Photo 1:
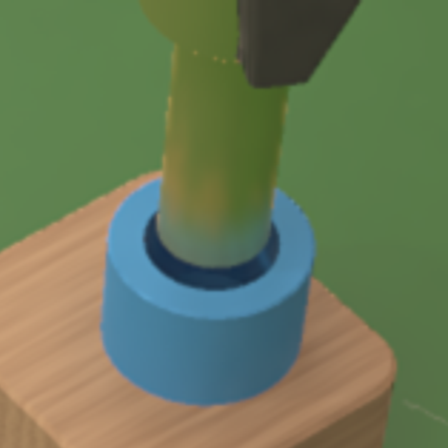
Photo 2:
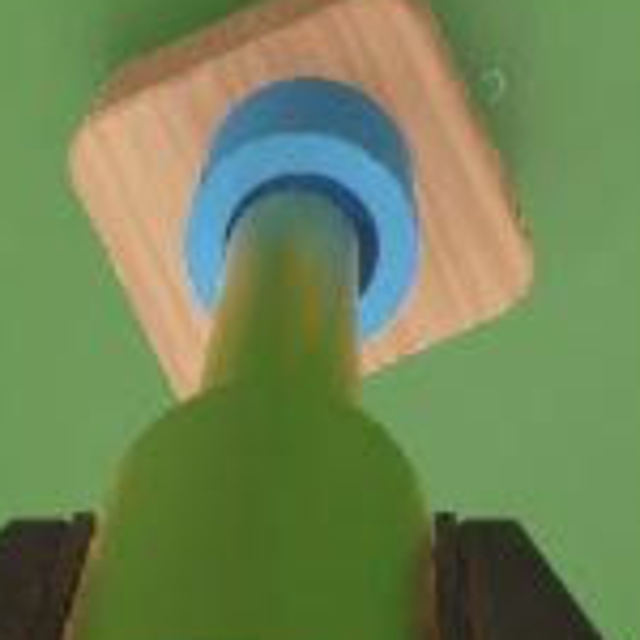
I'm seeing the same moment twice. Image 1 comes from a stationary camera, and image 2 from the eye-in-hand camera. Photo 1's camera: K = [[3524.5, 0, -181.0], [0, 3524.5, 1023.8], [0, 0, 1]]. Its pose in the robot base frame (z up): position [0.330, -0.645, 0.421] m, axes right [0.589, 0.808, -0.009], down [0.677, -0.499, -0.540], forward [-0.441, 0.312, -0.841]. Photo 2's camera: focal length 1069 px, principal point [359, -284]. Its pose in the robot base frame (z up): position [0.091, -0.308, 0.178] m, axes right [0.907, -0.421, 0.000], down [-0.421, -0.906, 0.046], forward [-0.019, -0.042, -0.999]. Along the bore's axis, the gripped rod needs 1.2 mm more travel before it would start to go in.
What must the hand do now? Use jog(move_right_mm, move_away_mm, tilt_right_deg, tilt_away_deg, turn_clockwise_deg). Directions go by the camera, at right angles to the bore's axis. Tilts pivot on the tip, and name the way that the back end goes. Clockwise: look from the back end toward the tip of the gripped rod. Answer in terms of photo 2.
jog(1.0, 0.3, 0, 0, 0)
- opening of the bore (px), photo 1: [211, 241]
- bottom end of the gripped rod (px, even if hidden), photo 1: [213, 230]
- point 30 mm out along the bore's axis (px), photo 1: [229, 87]
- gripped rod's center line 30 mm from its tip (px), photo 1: [230, 77]
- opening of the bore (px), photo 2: [301, 248]
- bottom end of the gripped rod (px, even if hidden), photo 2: [293, 250]
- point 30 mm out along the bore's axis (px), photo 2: [286, 406]
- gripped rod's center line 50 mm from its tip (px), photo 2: [261, 579]
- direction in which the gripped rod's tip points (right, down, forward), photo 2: [-0.01, -0.05, 1.00]
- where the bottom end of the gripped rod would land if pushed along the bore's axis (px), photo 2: [294, 245]
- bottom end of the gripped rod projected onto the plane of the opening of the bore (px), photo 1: [212, 236]
